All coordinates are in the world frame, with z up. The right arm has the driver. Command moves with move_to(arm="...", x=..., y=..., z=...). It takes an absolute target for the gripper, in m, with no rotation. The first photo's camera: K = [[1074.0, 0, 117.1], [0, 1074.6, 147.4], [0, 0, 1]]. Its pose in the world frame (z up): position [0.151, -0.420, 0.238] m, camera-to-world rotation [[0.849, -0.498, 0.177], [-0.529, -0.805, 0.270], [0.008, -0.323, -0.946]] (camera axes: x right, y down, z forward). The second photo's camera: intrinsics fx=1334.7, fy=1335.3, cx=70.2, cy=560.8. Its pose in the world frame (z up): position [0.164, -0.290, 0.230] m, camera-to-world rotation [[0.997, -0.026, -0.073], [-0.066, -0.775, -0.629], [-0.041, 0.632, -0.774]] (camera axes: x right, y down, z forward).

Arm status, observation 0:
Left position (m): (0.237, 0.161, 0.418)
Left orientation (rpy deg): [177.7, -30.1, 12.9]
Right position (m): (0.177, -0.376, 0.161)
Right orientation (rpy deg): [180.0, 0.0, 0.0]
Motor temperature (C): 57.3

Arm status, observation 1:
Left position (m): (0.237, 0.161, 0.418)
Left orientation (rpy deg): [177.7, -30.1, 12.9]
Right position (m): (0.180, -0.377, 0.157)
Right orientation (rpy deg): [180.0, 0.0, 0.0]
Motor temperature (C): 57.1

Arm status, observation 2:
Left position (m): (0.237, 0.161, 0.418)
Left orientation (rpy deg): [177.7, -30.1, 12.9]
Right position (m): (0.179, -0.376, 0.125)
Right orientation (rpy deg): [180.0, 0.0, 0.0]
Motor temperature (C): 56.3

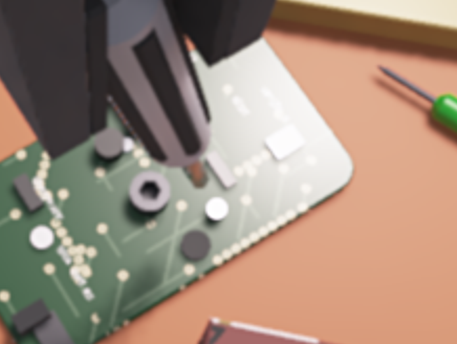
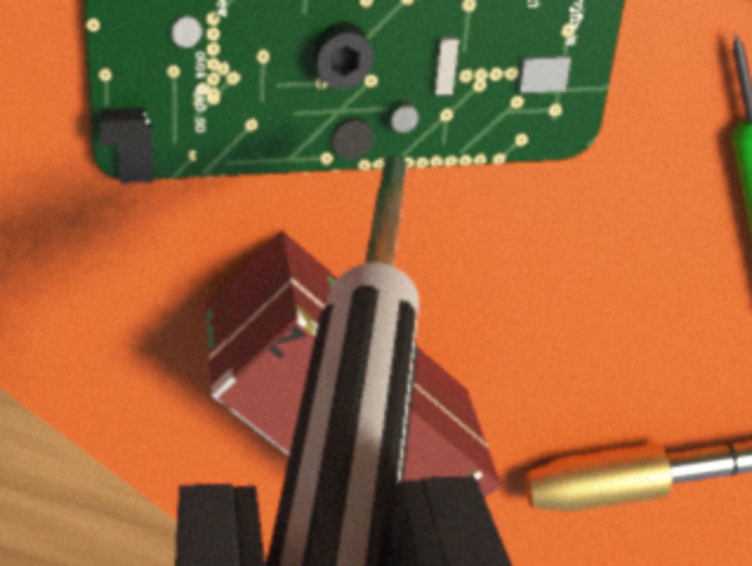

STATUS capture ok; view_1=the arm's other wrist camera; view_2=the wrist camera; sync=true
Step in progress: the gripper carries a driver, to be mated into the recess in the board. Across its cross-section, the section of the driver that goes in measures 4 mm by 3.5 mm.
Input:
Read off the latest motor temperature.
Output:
56.3 C

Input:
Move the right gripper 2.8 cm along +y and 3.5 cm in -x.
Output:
move_to(arm="right", x=0.144, y=-0.348, z=0.125)

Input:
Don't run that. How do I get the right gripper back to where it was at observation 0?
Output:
move_to(arm="right", x=0.177, y=-0.376, z=0.161)

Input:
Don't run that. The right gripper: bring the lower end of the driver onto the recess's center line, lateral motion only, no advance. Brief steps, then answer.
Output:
Now at (0.179, -0.376, 0.125)
Move by (-0.005, 0.009, 0.000)
x: 0.179 - 0.005 = 0.174
y: -0.376 + 0.009 = -0.367
z: 0.125 + 0.000 = 0.125
=> move_to(arm="right", x=0.174, y=-0.367, z=0.125)
